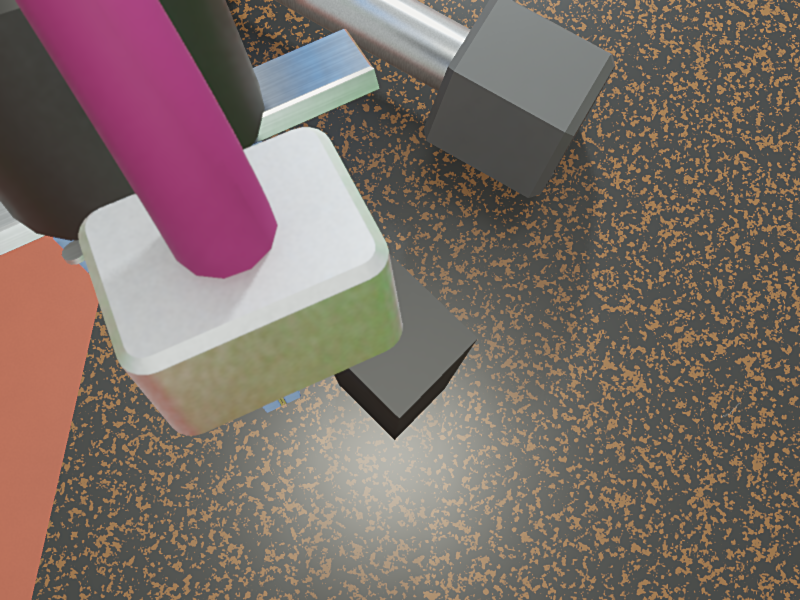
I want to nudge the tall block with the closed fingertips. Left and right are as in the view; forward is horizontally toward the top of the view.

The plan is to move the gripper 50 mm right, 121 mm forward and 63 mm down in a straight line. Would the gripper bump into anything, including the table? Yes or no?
Yes
